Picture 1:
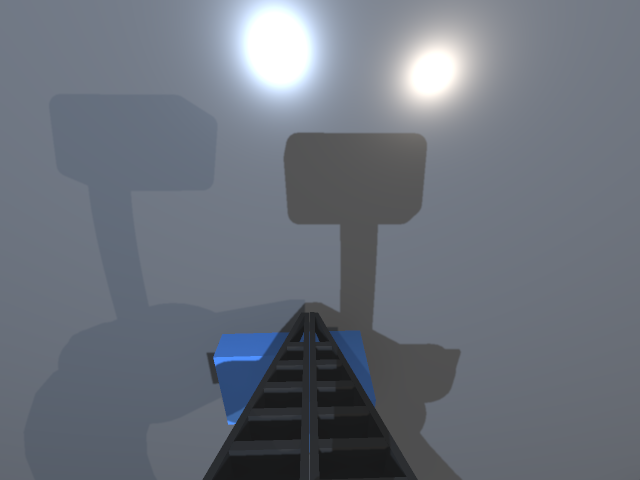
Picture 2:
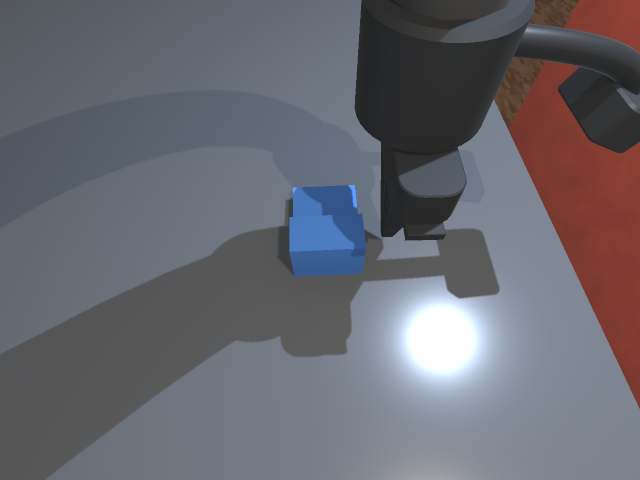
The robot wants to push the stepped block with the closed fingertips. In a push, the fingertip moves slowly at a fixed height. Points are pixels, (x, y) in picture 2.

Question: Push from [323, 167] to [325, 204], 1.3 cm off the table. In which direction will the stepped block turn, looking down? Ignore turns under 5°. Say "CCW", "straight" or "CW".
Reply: straight
